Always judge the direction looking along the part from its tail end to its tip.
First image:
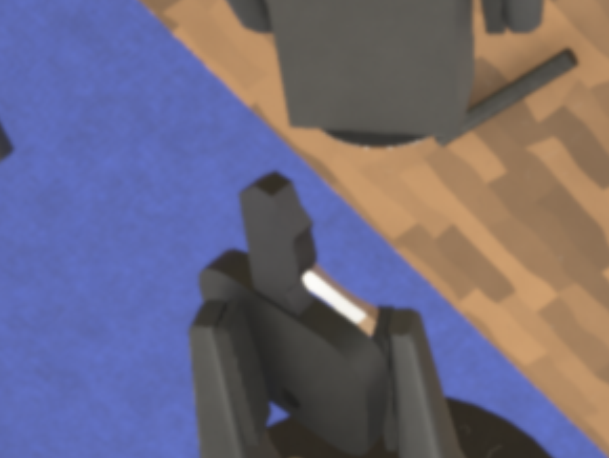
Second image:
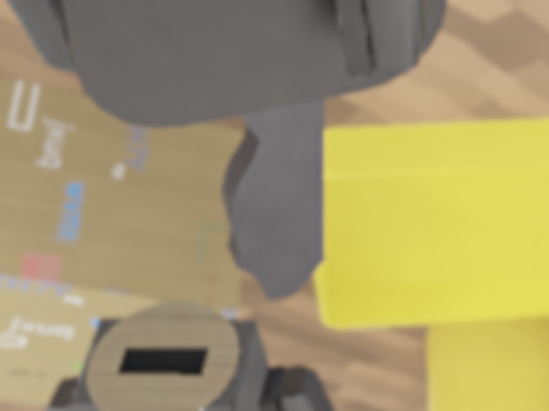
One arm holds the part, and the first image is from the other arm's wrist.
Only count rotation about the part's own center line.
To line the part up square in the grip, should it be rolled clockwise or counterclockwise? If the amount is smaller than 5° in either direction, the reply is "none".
Clockwise

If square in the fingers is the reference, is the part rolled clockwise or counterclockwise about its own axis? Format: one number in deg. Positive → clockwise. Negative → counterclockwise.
-29
